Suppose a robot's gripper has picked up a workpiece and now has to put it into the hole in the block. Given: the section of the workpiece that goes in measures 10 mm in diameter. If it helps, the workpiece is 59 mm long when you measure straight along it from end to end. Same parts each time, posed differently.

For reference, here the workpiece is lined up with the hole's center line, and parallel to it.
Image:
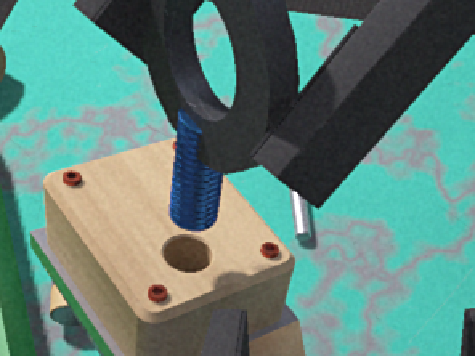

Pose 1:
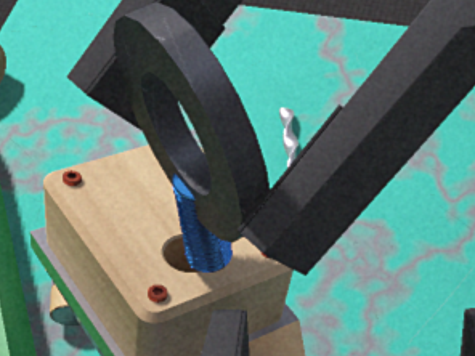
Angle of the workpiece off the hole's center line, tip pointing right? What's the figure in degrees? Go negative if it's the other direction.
9
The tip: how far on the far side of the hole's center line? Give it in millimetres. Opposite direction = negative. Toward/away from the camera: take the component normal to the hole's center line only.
-0.9
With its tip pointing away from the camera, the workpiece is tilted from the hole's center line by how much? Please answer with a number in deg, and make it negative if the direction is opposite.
10
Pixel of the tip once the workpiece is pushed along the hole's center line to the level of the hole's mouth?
(208, 259)

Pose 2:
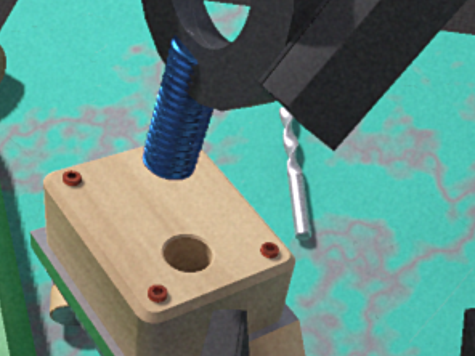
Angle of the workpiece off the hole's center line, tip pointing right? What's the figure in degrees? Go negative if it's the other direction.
-8
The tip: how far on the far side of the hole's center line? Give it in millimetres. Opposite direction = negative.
-4.8
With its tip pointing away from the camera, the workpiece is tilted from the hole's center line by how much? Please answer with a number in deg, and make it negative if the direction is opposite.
-2
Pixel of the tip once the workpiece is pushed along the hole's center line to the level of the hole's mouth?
(159, 266)

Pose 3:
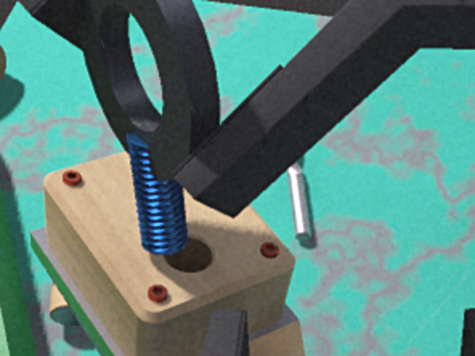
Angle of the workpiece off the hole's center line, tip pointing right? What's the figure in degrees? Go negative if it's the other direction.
9
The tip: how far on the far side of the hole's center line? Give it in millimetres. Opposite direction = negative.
-0.3
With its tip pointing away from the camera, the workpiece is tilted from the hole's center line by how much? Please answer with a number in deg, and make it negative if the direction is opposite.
-10
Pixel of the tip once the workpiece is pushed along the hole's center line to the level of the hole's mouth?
(164, 251)

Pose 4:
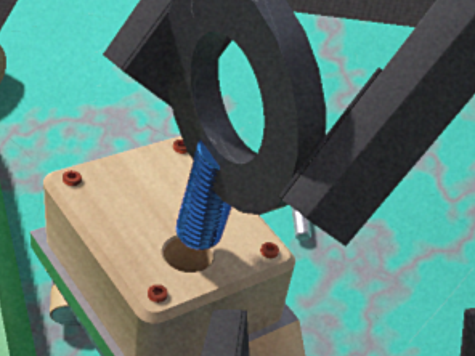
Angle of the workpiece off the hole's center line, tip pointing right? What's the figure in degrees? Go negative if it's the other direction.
-6
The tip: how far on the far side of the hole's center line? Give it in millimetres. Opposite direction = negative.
1.8
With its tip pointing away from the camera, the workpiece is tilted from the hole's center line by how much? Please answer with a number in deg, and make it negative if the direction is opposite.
6
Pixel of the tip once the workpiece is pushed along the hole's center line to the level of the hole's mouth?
(196, 248)

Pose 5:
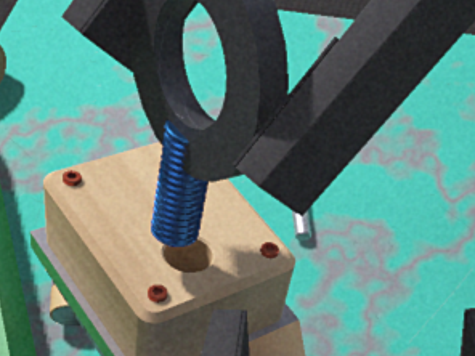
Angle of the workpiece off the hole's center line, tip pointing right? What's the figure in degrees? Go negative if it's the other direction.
-3
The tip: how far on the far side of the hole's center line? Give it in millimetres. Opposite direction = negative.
-1.6
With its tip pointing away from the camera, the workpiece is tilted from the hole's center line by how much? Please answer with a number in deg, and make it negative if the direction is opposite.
-6
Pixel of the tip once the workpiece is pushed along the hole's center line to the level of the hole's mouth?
(172, 256)

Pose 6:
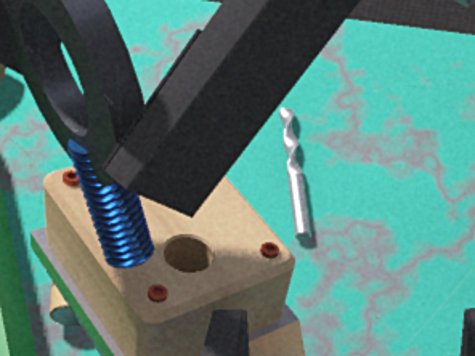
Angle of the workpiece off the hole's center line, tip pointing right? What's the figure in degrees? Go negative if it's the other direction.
17
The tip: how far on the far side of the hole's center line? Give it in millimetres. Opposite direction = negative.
-9.3
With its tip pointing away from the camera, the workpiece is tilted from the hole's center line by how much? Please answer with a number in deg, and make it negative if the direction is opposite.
-13
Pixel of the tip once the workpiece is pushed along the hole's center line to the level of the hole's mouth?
(129, 280)

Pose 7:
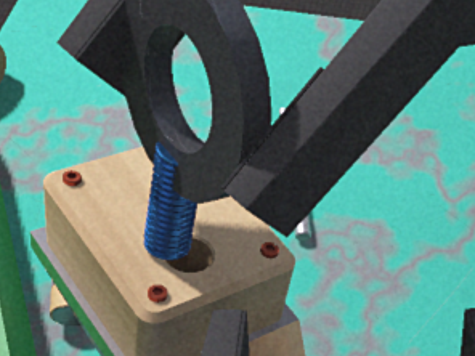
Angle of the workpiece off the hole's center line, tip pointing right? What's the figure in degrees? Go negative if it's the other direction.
-2
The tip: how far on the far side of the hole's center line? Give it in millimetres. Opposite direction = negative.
1.0
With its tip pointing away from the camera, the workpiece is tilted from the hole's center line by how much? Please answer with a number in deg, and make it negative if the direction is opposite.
-4
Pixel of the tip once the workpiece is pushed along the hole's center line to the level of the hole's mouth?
(166, 247)
